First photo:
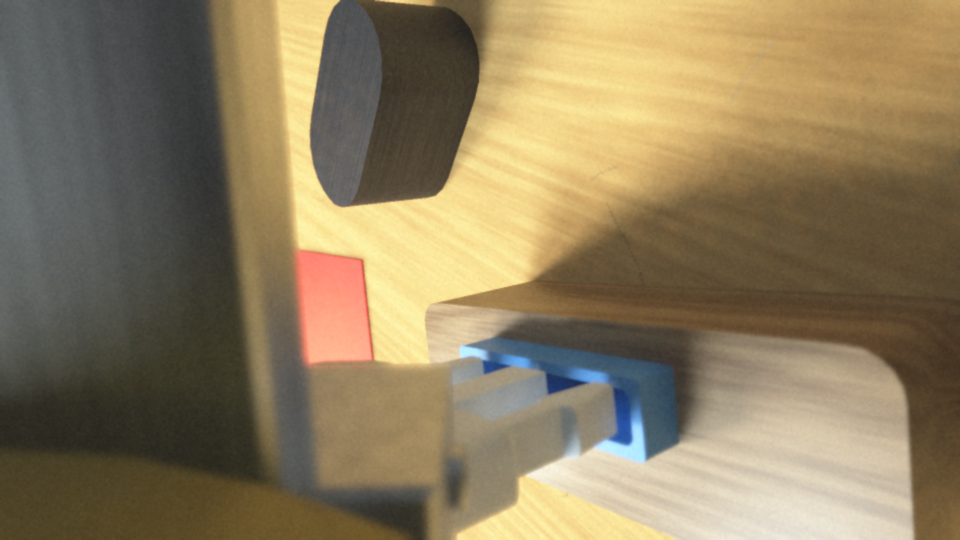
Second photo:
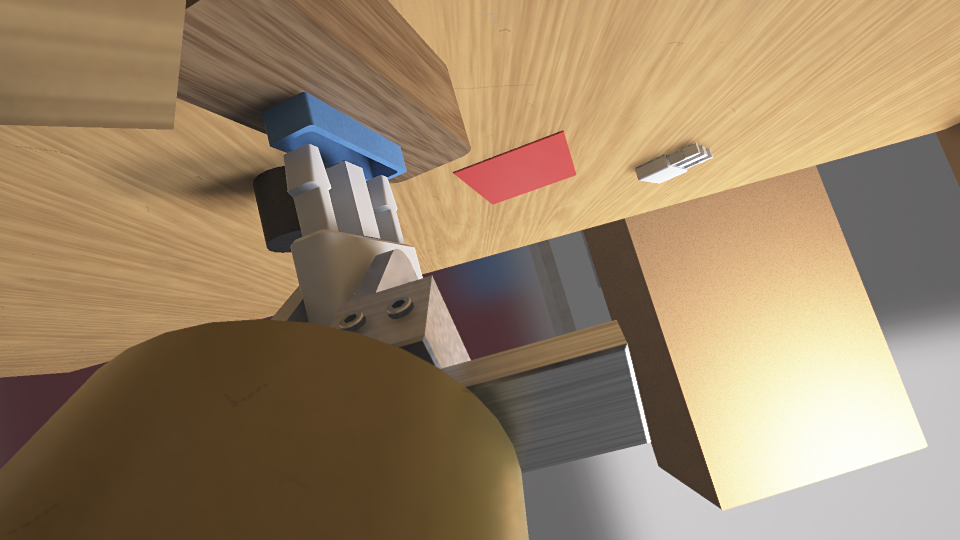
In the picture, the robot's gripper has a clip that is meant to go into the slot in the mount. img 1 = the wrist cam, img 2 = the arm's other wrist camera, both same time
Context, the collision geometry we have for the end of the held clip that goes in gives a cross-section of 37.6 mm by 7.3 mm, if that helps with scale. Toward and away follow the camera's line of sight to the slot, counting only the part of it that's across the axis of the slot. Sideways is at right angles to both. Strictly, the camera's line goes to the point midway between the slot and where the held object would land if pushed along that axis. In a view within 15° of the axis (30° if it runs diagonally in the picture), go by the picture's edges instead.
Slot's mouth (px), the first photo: (537, 395)
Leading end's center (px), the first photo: (533, 389)
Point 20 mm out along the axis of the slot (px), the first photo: (434, 433)
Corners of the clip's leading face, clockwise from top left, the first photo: (469, 354), (612, 384), (617, 435), (474, 393)
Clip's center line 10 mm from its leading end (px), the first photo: (484, 407)
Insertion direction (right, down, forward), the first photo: [0.80, -0.16, 0.58]
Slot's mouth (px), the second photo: (348, 160)
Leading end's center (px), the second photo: (341, 168)
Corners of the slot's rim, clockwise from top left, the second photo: (280, 144), (310, 130), (399, 172), (375, 182)
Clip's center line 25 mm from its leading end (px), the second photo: (365, 262)
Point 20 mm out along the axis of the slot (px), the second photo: (367, 234)
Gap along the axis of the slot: 2 mm
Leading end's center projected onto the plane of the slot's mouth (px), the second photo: (339, 161)
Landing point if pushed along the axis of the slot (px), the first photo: (542, 386)
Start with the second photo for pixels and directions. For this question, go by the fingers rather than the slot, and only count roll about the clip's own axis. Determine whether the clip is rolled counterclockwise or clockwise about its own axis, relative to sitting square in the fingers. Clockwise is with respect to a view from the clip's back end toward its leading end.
Counterclockwise
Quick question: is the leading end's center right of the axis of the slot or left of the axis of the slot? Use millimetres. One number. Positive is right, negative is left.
-2
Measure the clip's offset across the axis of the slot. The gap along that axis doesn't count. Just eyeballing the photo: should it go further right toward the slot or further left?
It should go further right.
